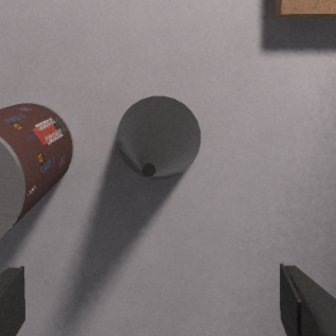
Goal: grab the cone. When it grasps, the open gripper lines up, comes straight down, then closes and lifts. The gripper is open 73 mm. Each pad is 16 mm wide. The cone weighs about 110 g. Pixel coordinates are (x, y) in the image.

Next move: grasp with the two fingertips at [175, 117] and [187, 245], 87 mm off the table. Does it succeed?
No
